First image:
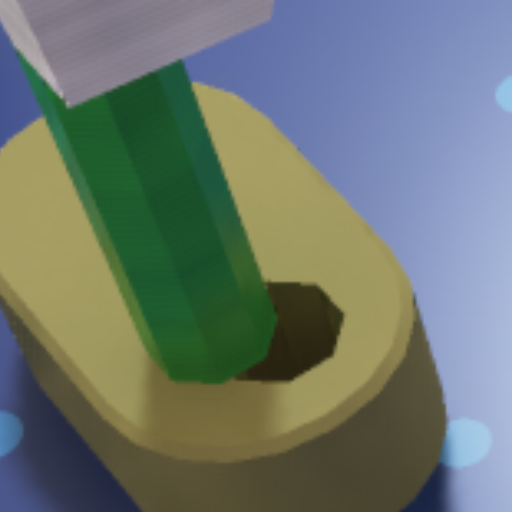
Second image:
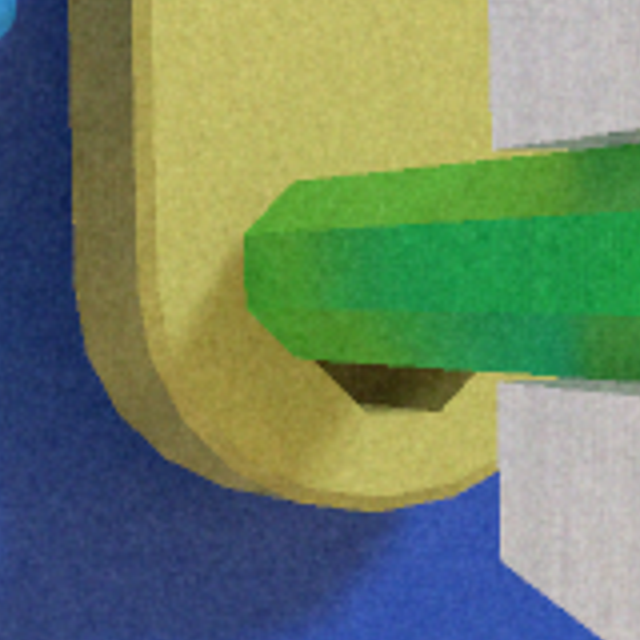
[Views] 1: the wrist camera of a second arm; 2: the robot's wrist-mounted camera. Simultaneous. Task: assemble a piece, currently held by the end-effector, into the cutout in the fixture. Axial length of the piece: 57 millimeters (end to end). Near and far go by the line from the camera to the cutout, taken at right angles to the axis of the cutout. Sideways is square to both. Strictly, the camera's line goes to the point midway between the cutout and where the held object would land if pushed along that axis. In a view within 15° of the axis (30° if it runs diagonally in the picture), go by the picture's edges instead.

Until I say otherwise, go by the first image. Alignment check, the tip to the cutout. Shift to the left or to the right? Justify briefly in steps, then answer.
Tip at [211, 334], cutout at [276, 331]
Gap along the axis ≈ 0.2 mm
Pushed straight in, it lands at [212, 335]
Its miss has a component of 61.9 px to the left
Scale that way ≈ 13.88 px/mm
Offset = 61.9 / 13.88 = 4.5 mm
=> Right
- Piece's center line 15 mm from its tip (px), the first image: [156, 197]
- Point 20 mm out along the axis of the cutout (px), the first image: [207, 144]
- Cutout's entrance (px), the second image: [401, 321]
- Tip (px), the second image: [329, 269]
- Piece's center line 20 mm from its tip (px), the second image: [475, 266]
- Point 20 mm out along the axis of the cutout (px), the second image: [557, 326]
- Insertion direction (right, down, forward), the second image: [-0.17, 0.01, 0.99]
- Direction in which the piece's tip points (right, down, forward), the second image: [-0.17, 0.01, 0.99]
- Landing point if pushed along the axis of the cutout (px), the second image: [328, 269]
